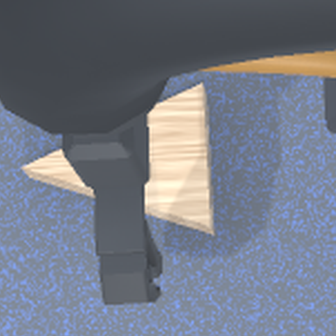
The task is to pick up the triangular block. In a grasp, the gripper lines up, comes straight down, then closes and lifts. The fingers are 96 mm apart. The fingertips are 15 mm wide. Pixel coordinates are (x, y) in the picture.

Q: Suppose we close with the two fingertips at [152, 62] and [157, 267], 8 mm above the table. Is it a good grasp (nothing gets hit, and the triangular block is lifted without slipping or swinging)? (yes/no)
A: yes
